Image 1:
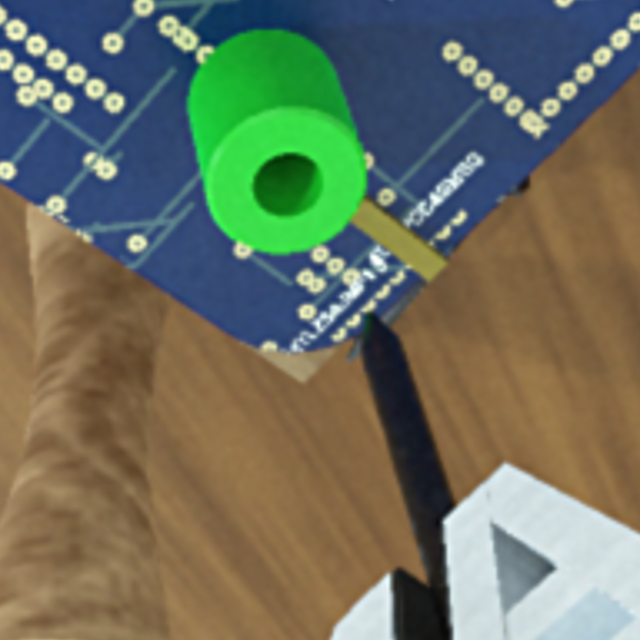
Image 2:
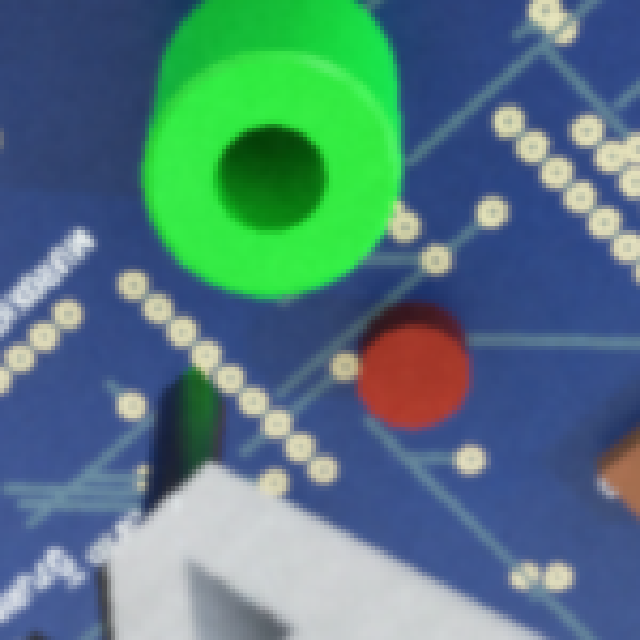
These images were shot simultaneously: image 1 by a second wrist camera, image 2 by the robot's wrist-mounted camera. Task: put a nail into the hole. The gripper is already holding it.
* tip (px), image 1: (369, 312)
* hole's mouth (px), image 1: (288, 185)
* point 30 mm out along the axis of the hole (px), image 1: (357, 429)
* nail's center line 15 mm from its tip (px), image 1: (413, 452)
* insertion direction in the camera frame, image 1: [-0.15, -0.71, 0.69]
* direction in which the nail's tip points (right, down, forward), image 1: [-0.15, -0.71, 0.69]
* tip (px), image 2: (195, 369)
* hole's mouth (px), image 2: (270, 179)
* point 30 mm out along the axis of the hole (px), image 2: (253, 441)
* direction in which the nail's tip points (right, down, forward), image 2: [0.14, -0.52, 0.84]
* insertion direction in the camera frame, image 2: [0.14, -0.52, 0.84]
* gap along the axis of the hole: 20 mm
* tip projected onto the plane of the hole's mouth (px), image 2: (214, 207)
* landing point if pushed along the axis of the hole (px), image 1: (322, 163)
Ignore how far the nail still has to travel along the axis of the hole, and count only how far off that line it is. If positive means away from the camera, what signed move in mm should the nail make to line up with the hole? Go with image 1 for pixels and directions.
+1 mm
